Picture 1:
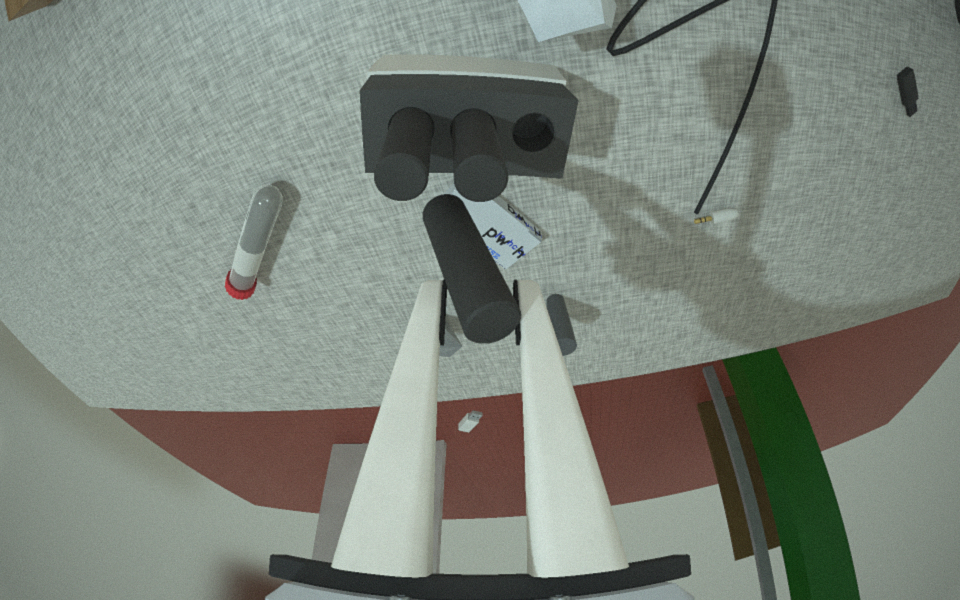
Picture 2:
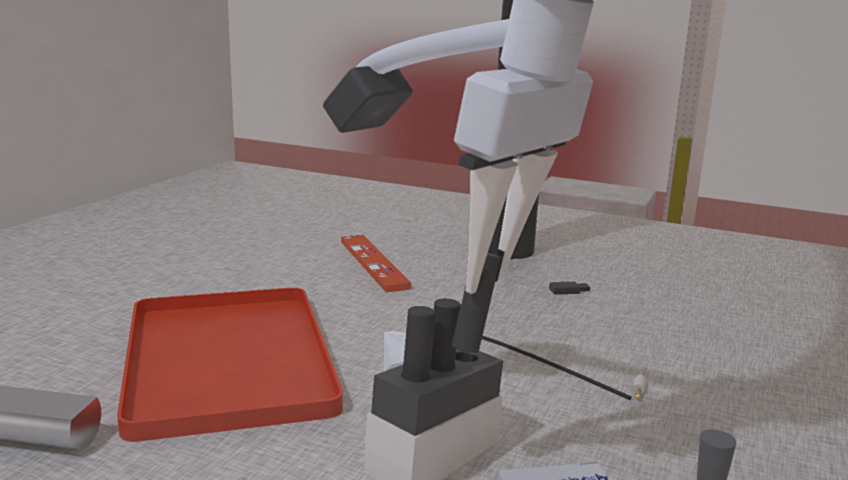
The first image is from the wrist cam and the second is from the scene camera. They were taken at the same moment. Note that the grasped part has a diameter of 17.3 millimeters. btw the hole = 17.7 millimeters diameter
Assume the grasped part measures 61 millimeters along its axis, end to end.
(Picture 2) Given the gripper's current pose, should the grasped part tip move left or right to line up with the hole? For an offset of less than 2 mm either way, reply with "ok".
ok
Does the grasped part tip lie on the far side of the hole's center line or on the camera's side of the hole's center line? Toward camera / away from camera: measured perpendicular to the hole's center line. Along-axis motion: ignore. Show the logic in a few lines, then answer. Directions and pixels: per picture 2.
Picture 2: leading end at (465, 349), hole at (465, 356)
Picture 1: leading end at (443, 212), hole at (533, 133)
Let g be the gap along the axis, d the offset away from picture 2's camera, and s the offset to the right in picture 2
s ≈ -0.5 mm
In picture 2 it looks 4.3 mm out along the axis: 0.92 g + 0.39 d = 4.3
In picture 1 it looks -44.5 mm across the axis (right is positive): 1.0 d + 0.06 s = -44.5
Solving: g = 23.5 mm, d = -44.5 mm
So: camera's side
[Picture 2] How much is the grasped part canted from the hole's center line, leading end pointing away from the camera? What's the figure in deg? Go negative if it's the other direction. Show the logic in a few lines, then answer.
If it were straight, the grasped part would be seen about 68° from end-on
It's seen about 79° from end-on
Its tail end leans 79 - 68 = 11° away from the camera, so its leading end points towards the camera
So: -11
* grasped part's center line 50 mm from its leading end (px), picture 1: (482, 299)
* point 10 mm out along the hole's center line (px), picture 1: (538, 143)
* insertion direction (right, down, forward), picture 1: [-0.07, -0.71, 0.70]
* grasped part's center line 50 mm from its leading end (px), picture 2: (483, 270)
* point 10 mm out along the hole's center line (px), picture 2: (466, 342)
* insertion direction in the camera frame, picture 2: [-0.09, 0.96, 0.25]
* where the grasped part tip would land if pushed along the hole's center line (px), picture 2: (461, 384)
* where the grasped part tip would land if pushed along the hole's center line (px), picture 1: (443, 183)
